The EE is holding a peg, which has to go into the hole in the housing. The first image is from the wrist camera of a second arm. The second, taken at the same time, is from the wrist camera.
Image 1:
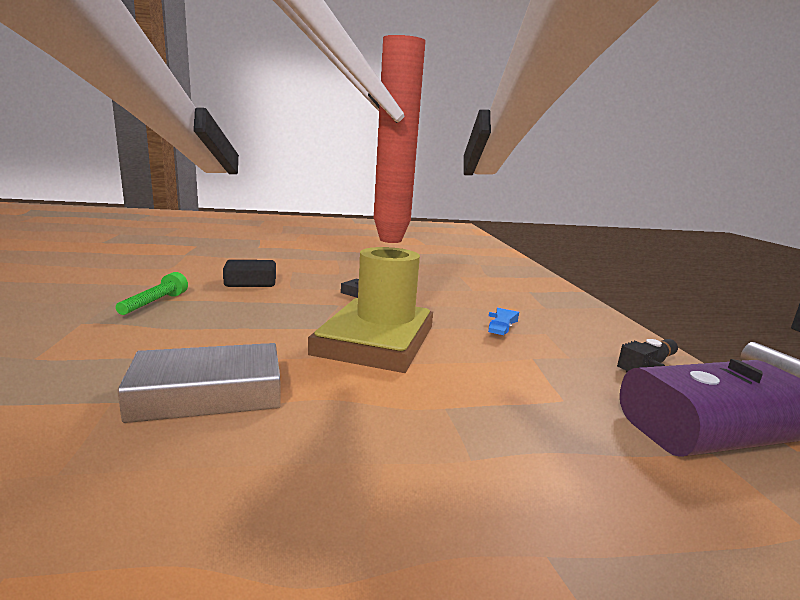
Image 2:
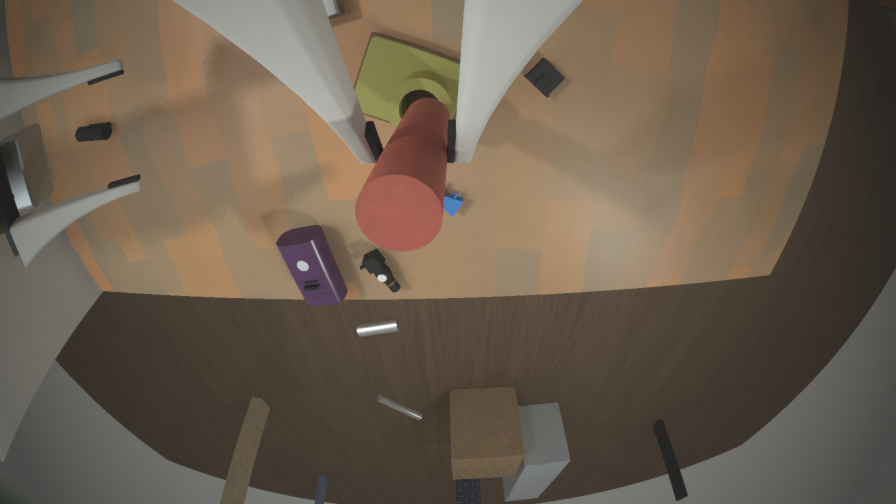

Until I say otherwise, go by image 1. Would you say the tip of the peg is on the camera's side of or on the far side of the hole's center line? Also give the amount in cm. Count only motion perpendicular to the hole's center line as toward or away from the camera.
Far side, 0.54 cm
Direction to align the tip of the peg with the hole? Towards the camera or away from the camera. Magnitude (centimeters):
Towards, 0.54 cm
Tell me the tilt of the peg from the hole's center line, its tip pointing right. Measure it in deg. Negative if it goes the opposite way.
0
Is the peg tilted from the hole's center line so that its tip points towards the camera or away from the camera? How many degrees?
Away, 2°
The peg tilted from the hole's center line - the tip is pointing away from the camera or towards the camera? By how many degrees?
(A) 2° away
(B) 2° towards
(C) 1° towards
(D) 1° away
A
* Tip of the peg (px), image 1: x=390, y=240
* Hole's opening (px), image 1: x=389, y=253
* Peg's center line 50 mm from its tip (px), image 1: x=397, y=147
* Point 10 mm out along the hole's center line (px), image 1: x=391, y=235
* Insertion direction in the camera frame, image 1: [-0.07, 0.95, 0.31]
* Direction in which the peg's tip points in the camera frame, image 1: [-0.07, 0.93, 0.35]
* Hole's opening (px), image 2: x=419, y=109
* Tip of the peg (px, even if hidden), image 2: x=429, y=113
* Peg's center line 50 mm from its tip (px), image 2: x=419, y=145
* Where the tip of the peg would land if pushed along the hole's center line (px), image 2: x=430, y=110
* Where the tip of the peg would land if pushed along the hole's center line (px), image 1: x=390, y=251
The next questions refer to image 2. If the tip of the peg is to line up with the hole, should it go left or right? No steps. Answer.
Left
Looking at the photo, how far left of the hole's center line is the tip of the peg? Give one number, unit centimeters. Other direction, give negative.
-0.54
